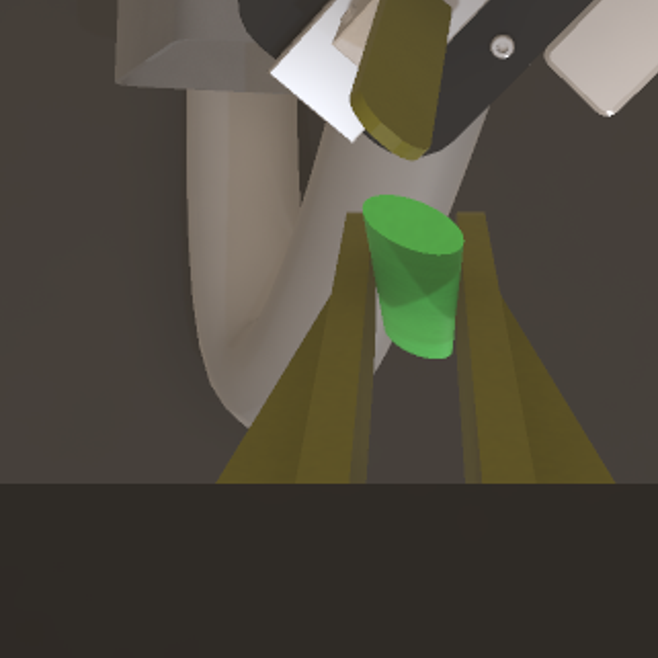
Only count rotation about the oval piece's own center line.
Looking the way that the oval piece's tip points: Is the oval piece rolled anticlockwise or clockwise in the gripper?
clockwise

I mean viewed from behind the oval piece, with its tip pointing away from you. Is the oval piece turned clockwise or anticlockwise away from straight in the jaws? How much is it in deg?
23 deg clockwise

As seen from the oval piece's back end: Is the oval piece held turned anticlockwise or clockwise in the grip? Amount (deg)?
23 deg clockwise
